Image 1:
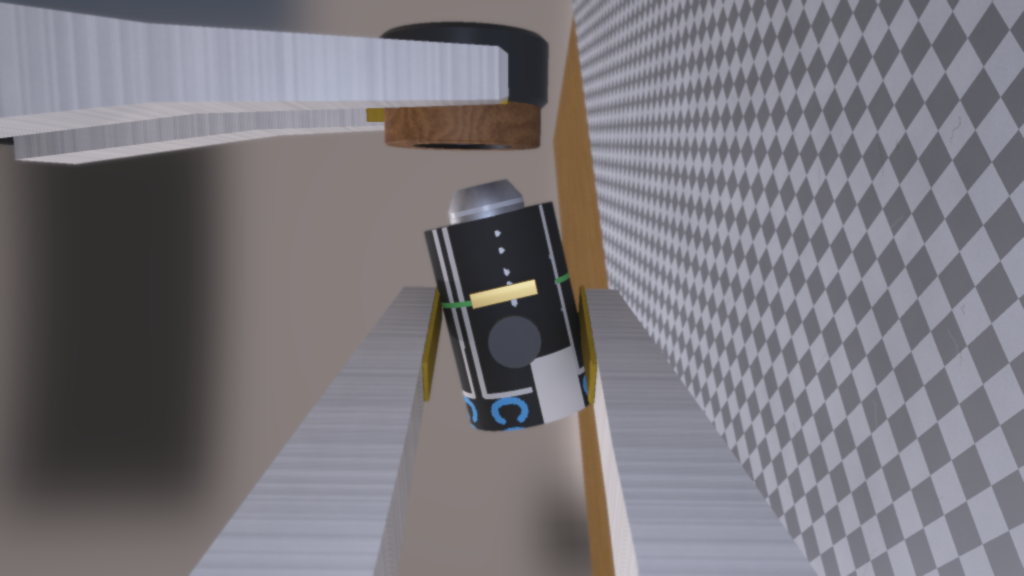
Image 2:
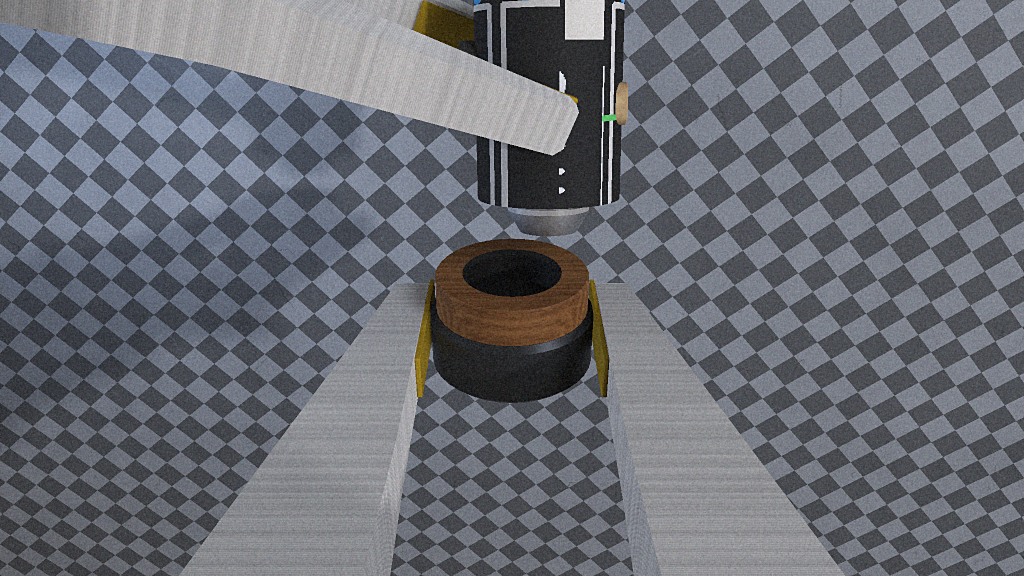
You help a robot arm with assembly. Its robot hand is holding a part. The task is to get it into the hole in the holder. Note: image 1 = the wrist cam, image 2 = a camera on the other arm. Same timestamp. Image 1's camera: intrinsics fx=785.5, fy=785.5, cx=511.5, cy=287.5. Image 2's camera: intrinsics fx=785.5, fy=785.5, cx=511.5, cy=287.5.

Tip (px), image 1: (480, 185)
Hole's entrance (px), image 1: (463, 146)
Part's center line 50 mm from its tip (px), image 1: (527, 382)
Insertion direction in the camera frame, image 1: [0.01, -0.99, -0.12]
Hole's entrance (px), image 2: (512, 271)
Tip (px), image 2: (548, 230)
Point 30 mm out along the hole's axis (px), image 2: (512, 147)
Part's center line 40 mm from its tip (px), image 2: (548, 48)
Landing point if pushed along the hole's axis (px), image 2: (547, 263)
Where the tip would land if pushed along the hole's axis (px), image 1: (481, 148)

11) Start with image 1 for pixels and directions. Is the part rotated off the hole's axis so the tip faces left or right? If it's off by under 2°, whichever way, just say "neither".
Left

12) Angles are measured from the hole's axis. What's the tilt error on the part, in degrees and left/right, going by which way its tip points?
14° left

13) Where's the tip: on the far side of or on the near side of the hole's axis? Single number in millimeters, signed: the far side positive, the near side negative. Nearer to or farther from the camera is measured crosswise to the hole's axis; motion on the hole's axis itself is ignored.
8

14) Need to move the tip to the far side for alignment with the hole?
No

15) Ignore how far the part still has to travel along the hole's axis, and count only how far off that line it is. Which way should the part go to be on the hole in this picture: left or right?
left

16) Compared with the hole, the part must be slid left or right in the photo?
Left

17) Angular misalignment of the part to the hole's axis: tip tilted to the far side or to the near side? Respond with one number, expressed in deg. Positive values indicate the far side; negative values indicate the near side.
1

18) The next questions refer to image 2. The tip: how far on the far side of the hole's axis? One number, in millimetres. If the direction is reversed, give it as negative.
4

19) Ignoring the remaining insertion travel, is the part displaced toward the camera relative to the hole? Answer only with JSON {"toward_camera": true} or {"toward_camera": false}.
{"toward_camera": false}

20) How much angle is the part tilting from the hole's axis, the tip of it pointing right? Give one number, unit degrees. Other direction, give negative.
1

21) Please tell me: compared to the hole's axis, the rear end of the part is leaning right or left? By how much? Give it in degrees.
Left, 1°
